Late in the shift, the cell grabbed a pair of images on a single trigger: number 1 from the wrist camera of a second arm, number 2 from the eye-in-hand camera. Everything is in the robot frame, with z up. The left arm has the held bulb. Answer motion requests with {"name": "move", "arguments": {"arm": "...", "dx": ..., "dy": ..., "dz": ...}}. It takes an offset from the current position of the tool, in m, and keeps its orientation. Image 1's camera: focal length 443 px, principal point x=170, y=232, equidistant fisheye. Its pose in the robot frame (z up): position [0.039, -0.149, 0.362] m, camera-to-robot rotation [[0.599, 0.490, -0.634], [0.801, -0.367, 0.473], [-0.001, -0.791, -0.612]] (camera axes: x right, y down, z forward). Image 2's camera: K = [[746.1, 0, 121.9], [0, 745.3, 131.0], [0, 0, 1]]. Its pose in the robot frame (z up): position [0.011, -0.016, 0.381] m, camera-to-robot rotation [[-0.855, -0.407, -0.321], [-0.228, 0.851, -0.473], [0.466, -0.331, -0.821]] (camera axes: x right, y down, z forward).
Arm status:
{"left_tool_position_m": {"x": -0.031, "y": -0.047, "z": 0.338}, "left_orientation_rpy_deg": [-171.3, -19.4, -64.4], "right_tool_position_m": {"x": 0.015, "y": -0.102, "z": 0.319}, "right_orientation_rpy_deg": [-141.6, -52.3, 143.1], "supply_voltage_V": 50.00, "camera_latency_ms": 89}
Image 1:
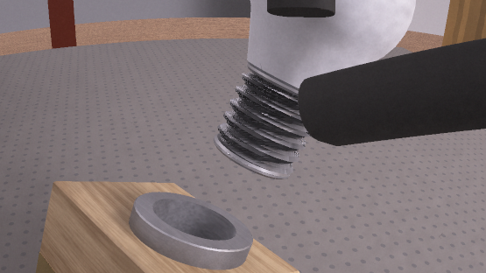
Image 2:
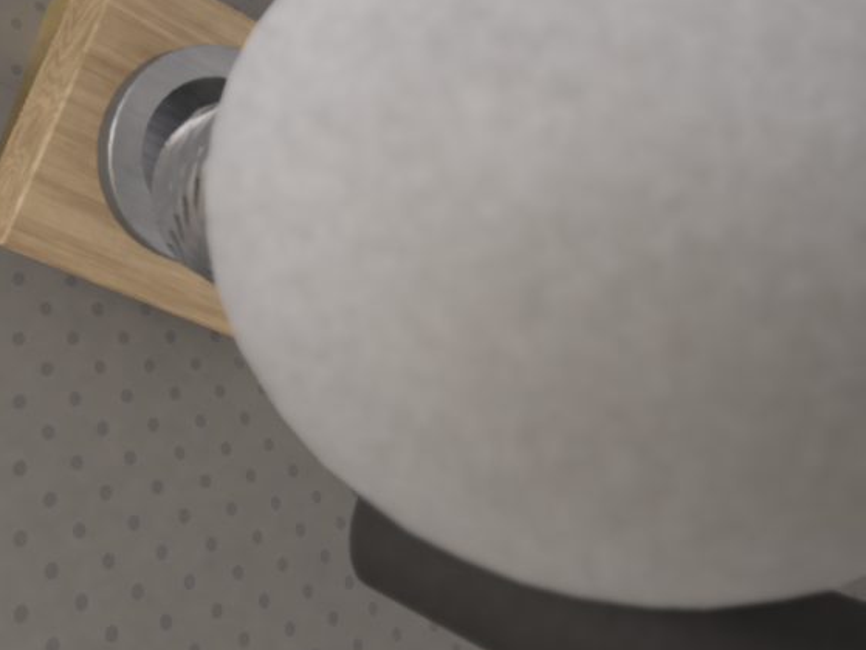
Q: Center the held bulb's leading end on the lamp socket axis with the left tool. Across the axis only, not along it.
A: {"name": "move", "arguments": {"arm": "left", "dx": -0.006, "dy": -0.007, "dz": 0.003}}
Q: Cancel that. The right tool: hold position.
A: {"name": "move", "arguments": {"arm": "right", "dx": 0.000, "dy": 0.000, "dz": 0.000}}
